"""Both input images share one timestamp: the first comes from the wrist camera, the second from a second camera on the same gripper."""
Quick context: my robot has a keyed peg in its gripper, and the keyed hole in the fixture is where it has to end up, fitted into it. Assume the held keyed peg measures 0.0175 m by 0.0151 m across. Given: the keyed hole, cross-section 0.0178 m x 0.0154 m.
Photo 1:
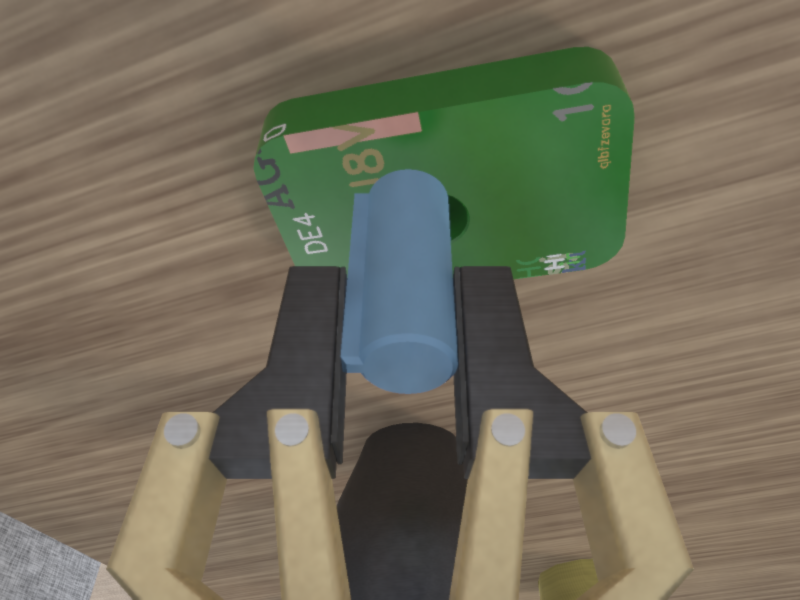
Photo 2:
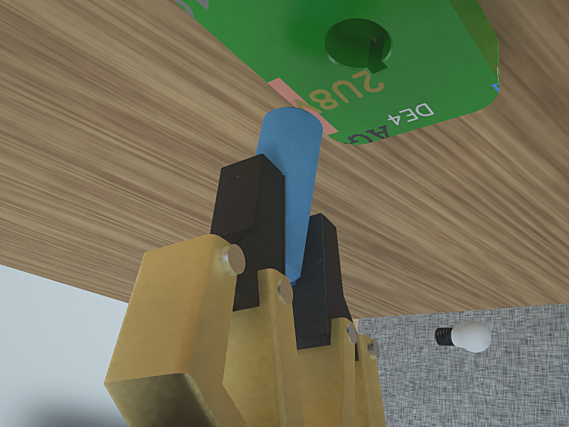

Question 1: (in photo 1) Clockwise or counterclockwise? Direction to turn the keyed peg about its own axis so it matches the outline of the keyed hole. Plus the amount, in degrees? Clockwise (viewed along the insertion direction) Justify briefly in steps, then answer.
Across its tip, its midline runs from (366, 198) to (449, 199)
Matched to the keyed hole, that would run from (367, 205) to (449, 192)
So it's rolled about 11° clockwise
So: Counterclockwise, 11°
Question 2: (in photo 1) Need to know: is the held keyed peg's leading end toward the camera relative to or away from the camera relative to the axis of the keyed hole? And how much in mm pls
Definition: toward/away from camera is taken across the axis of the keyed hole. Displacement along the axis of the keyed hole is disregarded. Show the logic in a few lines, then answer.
Photo 1: tip at (408, 199), keyed hole at (433, 221)
Photo 2: tip at (293, 123), keyed hole at (357, 46)
Let g be the gap along the axis, d the offset away from photo 1's camera, and s the offset to the right in photo 1
s ≈ -5.1 mm
In photo 1 it looks -4.5 mm out along the axis: 0.66 g + 0.75 d + 0.02 s = -4.5
In photo 2 it looks 19.8 mm out along the axis: 0.71 g - 0.36 d - 0.6 s = 19.8
Solving: g = 14.2 mm, d = -18.4 mm
So: Toward, 18.4 mm
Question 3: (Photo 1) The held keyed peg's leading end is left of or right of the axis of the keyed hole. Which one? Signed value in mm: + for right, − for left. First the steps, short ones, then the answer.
Tip at (408, 199), keyed hole at (433, 221)
Gap along the axis ≈ 14.2 mm
Pushed straight in, it lands at (407, 154)
Its miss has a component of 23.8 px left
Scale that way ≈ 4.66 px/mm
Offset = 23.8 / 4.66 = 5.1 mm
So: -5.1
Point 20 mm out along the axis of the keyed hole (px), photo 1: (436, 286)
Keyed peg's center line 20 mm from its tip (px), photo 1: (407, 275)
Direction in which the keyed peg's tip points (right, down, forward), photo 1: [0.01, -0.75, 0.66]
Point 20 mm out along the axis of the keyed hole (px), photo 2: (346, 115)
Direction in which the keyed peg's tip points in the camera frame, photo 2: [0.16, -0.90, 0.41]
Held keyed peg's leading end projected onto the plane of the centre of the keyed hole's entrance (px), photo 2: (302, 79)
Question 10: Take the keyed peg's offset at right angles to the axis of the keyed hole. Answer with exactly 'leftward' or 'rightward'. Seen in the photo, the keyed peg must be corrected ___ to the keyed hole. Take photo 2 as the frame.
rightward
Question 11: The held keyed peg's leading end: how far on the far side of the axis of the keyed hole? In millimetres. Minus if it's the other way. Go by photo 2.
+14.7
